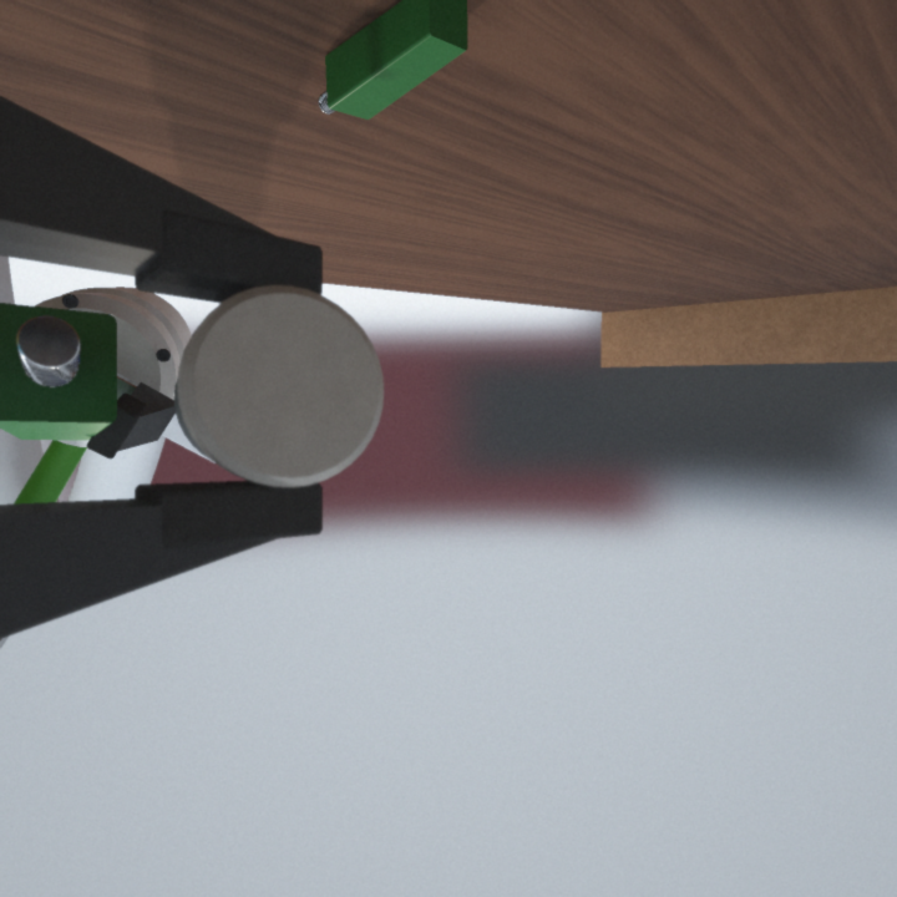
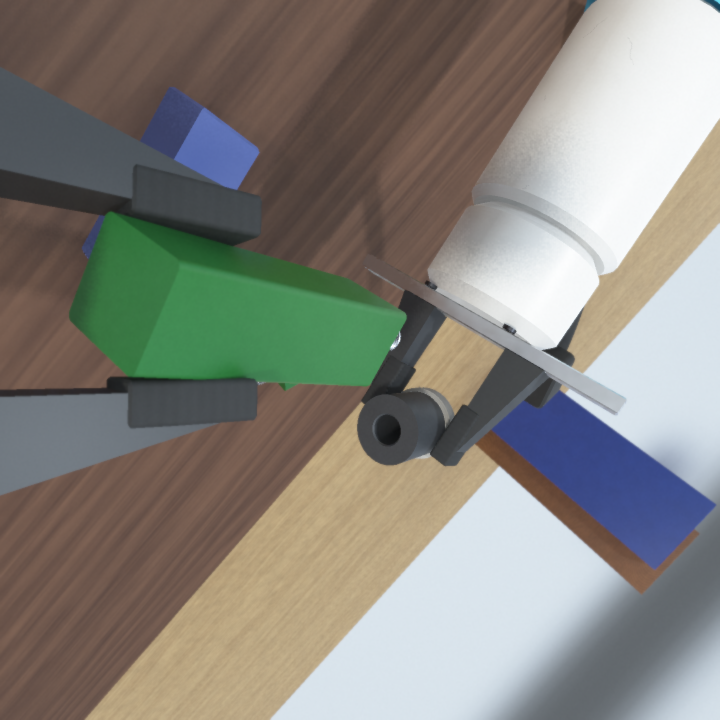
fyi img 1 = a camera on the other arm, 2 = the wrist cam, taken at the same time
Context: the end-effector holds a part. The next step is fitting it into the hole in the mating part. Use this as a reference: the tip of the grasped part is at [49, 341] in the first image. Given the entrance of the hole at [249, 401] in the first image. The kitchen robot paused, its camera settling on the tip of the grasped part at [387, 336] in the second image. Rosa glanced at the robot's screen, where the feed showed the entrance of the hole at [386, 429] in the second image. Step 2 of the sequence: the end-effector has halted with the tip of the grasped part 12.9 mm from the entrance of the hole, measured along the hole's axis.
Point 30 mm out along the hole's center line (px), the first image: [224, 410]
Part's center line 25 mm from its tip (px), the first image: [51, 366]
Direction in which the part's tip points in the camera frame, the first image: [0.54, -0.07, -0.84]
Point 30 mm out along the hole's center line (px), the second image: [338, 440]
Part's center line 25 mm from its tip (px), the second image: [351, 330]
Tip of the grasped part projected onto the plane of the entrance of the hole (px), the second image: [405, 338]
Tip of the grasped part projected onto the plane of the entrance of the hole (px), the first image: [41, 329]
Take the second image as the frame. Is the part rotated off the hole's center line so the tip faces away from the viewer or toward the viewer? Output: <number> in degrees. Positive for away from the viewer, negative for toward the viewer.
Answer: 5
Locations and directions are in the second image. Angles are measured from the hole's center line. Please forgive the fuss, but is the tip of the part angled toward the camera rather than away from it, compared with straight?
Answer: No
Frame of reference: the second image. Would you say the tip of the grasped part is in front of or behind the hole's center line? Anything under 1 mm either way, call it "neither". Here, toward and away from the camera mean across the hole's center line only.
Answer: In front
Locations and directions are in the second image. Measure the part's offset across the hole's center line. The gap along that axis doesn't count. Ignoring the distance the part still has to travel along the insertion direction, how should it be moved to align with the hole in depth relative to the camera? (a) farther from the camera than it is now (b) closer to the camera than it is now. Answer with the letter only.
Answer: a
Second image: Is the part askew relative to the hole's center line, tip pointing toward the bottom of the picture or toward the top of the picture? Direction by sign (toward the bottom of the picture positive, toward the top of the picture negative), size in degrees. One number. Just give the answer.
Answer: 1
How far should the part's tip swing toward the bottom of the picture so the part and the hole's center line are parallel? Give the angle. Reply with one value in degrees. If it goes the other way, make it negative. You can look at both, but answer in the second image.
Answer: -1
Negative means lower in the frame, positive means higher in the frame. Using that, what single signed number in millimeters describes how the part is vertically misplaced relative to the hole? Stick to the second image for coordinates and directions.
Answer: +32.6 mm
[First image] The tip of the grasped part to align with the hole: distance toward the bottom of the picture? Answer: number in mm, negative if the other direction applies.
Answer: 10.4
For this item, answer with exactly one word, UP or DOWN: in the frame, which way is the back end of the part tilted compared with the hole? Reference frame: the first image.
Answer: DOWN
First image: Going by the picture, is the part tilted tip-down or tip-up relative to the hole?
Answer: tip-up
